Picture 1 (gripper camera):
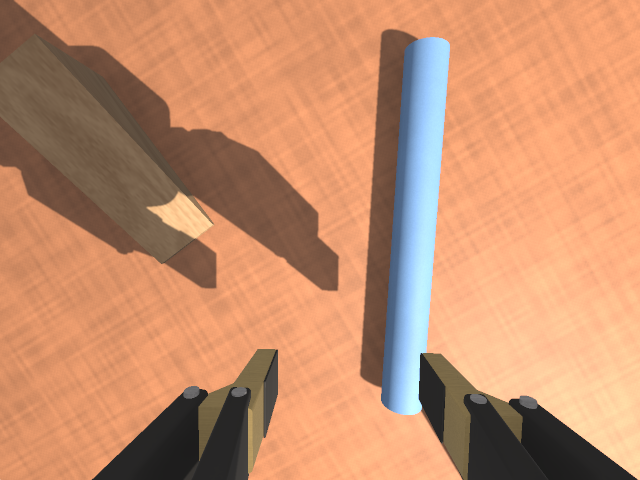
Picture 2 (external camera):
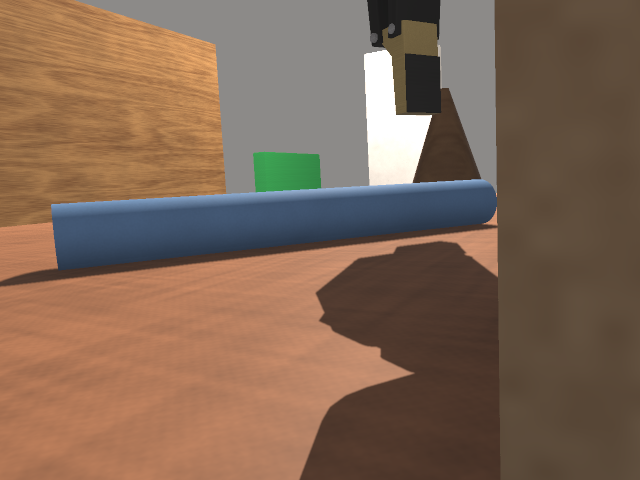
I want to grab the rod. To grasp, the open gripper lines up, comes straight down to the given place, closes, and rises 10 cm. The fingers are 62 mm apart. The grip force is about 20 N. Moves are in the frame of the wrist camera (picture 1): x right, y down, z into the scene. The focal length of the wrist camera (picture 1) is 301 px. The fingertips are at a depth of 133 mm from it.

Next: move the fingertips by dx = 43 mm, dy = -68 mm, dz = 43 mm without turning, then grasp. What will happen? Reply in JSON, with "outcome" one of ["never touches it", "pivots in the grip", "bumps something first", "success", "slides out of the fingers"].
{"outcome": "success"}
